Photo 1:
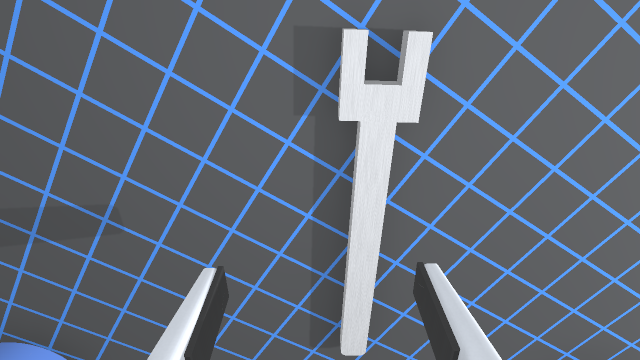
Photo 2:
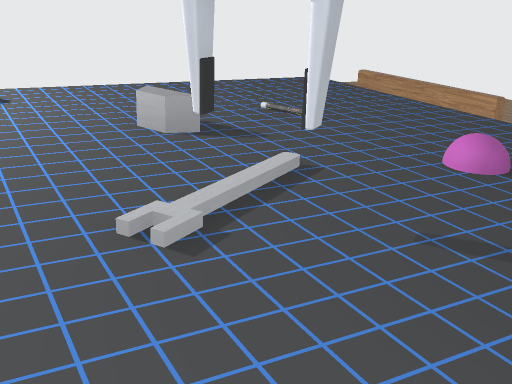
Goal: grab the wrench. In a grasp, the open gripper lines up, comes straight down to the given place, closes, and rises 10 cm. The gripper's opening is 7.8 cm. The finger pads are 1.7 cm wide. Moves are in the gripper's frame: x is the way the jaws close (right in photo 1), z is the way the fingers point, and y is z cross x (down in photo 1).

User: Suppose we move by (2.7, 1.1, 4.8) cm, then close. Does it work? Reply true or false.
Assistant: false

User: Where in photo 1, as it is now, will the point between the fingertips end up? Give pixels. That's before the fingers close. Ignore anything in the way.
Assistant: (367, 232)

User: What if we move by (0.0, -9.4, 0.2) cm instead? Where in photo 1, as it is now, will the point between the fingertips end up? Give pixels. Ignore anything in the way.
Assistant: (315, 30)

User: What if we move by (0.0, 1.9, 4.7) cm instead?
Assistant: (320, 246)
